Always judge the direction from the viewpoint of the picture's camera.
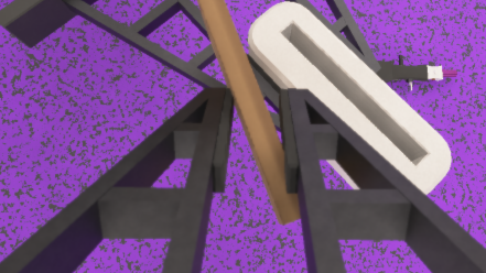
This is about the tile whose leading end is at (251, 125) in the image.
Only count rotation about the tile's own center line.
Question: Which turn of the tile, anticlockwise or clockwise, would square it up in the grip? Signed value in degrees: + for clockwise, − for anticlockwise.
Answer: 21
